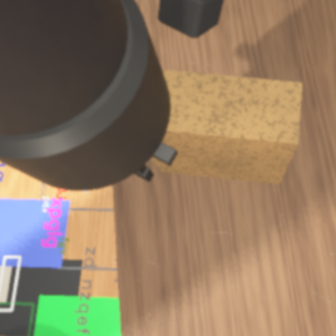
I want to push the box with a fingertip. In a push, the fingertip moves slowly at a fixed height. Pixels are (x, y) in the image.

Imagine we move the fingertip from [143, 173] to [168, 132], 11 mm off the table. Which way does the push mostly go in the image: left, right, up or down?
up

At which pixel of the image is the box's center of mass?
[220, 134]

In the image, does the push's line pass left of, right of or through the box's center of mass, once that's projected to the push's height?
Left of it

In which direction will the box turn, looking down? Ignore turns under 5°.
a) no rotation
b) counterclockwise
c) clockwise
c
